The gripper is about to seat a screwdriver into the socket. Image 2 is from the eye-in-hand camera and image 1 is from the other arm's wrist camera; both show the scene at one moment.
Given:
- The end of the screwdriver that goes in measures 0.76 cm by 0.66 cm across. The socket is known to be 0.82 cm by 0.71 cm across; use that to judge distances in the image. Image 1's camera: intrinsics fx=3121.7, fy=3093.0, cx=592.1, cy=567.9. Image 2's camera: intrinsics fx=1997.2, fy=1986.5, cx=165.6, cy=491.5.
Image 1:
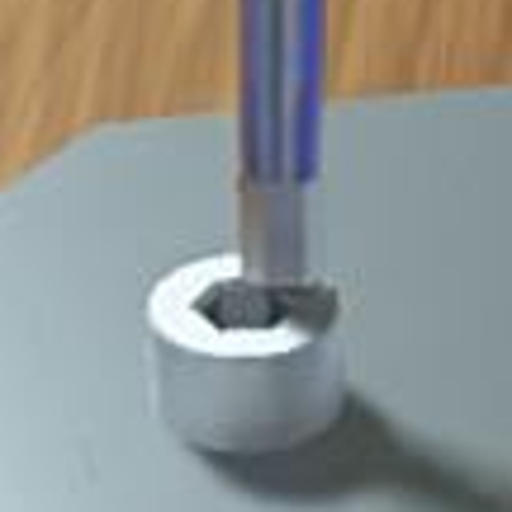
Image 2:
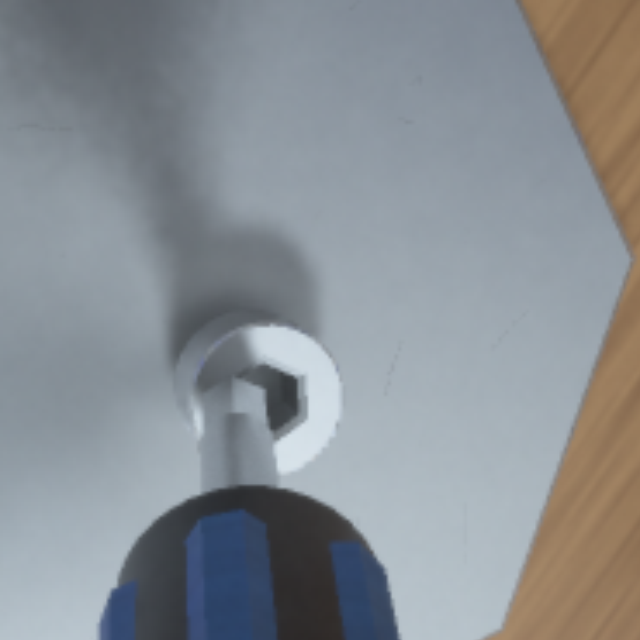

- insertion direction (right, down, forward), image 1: [-0.04, 0.79, 0.62]
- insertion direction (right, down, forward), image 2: [-0.16, -0.22, 0.96]
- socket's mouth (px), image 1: [245, 304]
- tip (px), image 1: [281, 281]
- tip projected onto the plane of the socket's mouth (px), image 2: [232, 404]

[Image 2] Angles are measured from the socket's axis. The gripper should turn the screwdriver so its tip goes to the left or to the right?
So the tip goes to the left.

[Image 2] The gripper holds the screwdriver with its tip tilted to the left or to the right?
The tip is tilted to the right.
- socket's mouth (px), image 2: [267, 400]

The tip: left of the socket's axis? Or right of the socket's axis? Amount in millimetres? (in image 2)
left, 3.9 mm
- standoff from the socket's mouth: 1.0 mm

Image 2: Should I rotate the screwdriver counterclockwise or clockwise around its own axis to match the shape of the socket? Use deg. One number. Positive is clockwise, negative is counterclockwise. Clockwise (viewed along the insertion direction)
1
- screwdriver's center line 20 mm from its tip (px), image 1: [281, 61]
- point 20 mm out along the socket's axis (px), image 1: [238, 107]

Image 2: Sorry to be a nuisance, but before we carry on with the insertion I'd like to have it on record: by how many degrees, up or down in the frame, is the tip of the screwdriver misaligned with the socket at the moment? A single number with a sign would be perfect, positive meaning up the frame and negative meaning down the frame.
+14°

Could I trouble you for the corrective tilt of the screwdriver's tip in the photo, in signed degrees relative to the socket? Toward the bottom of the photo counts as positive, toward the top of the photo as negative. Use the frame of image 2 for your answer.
+14°
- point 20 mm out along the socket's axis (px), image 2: [309, 437]
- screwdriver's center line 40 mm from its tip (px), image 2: [248, 590]
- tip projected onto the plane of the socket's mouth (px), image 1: [282, 291]
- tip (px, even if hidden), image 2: [233, 406]

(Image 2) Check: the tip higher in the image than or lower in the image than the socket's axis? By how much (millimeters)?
lower, 0.3 mm

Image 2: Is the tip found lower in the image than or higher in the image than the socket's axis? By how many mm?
lower, 0.3 mm
